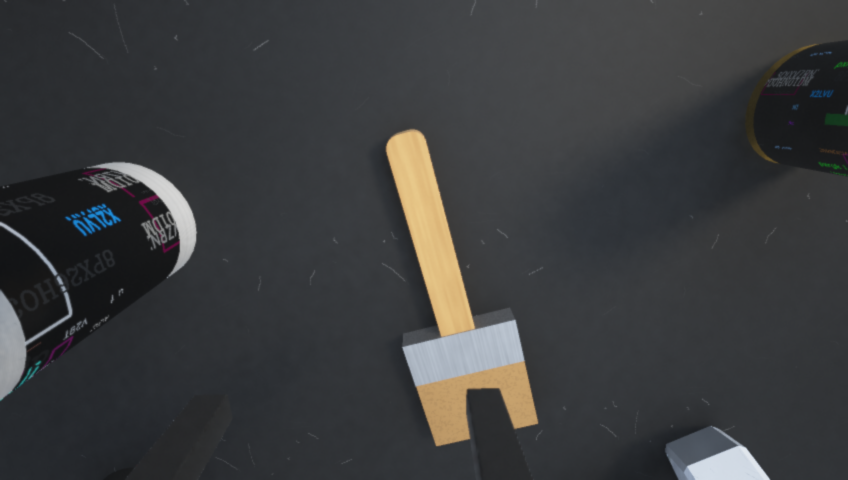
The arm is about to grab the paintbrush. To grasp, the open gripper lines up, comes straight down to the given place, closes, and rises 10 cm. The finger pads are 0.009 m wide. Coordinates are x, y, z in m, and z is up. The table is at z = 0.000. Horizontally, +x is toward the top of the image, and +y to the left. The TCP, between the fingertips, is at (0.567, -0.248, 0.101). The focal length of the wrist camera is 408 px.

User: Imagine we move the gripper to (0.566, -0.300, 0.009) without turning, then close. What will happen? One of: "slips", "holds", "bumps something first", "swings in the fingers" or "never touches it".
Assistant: holds
